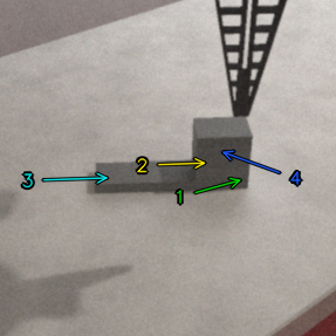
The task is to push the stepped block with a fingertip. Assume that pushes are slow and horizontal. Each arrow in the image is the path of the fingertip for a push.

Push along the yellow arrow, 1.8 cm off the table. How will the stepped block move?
It slides along with almost no turn.
